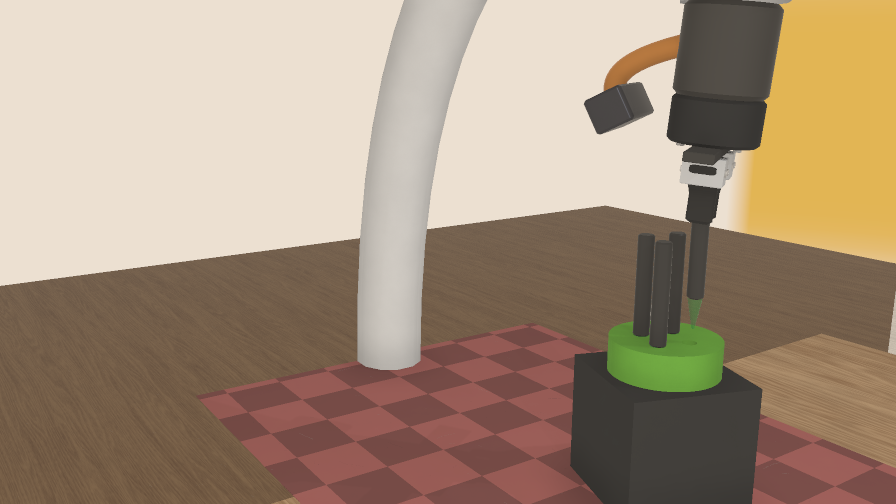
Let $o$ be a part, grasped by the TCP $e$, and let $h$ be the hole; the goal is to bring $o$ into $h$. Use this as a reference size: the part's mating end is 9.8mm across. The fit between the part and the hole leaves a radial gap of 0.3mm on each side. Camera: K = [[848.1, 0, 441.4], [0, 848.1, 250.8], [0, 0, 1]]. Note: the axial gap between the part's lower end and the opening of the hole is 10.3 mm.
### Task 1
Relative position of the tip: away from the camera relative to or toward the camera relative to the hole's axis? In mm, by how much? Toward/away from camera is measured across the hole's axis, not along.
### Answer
0 mm
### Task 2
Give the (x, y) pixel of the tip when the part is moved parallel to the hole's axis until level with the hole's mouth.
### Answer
(691, 342)
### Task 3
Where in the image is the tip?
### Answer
(692, 328)
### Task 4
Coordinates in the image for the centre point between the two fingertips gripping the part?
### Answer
(700, 220)
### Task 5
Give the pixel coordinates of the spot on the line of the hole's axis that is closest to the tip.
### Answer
(690, 328)
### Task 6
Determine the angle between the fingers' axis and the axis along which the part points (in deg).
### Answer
6
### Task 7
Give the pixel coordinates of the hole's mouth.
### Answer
(689, 342)
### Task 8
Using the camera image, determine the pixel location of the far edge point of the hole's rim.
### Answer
(689, 340)
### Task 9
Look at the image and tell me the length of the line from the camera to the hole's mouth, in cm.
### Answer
59.7 cm
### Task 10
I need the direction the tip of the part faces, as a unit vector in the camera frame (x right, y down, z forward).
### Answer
[0.02, 0.95, 0.31]
